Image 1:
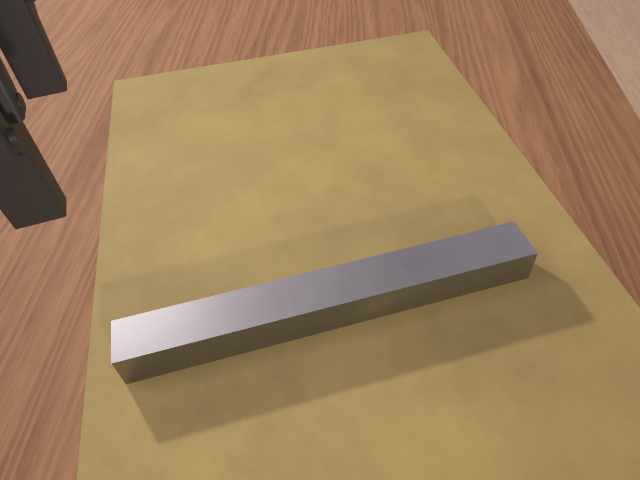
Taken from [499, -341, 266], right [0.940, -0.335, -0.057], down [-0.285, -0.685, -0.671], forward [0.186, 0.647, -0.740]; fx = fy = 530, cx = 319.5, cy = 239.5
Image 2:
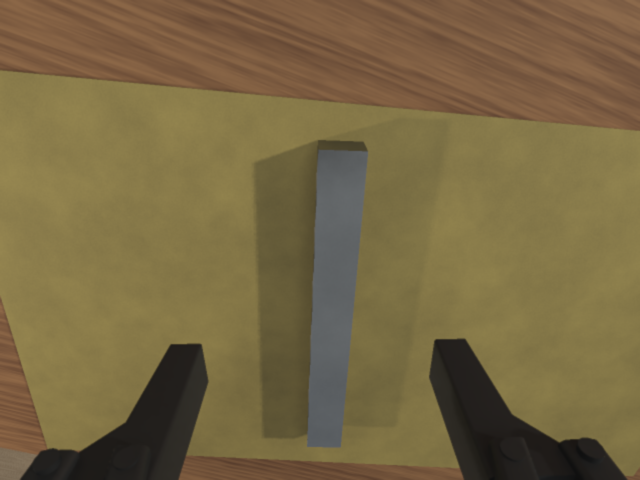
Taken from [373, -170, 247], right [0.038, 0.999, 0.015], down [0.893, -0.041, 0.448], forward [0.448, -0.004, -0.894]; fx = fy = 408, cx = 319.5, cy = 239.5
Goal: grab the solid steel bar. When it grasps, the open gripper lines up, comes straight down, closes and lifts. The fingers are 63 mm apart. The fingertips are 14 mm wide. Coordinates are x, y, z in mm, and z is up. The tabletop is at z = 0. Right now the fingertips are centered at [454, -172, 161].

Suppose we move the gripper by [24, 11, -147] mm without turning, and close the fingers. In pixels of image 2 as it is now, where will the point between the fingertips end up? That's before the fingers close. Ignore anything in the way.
[335, 221]

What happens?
It swings in the fingers, since they grip too far from its center of mass.

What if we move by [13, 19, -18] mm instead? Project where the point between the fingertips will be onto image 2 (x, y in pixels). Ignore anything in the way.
[376, 351]

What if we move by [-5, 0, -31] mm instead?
[317, 285]
